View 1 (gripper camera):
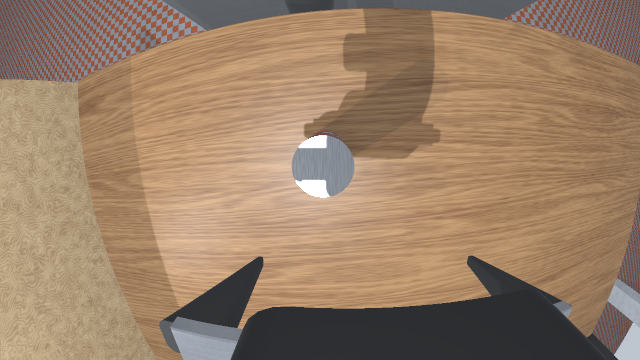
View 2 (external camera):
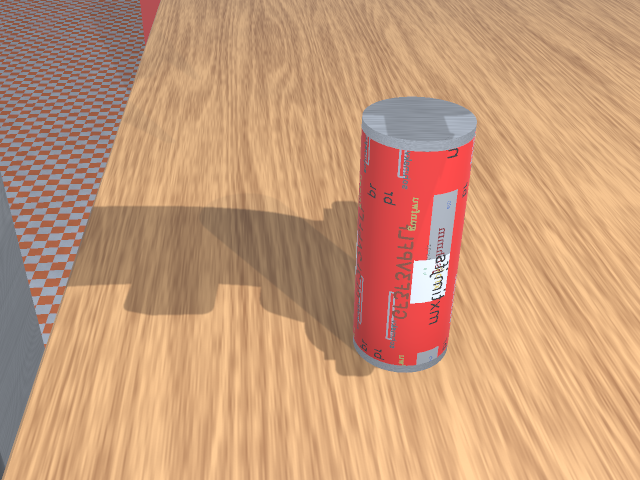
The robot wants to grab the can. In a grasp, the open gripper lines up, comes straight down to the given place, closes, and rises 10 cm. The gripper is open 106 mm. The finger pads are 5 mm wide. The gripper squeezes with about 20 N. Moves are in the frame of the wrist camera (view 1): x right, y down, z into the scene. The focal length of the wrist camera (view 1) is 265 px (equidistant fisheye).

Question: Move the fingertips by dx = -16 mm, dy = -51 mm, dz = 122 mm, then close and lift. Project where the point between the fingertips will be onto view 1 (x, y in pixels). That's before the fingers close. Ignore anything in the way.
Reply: [330, 169]

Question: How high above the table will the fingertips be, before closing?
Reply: 111 mm

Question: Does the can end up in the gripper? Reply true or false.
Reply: true

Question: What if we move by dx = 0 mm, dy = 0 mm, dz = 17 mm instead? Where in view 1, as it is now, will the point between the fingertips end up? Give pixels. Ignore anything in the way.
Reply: [365, 254]

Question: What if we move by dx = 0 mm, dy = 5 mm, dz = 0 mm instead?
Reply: [371, 274]

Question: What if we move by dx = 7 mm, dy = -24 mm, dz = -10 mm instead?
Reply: [393, 219]

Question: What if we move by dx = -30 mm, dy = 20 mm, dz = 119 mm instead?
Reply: [314, 245]

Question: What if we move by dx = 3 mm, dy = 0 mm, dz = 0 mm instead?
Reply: [378, 264]

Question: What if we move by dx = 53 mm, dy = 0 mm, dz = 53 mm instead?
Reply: [429, 237]

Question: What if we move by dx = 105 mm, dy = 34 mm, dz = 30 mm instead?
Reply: [498, 283]
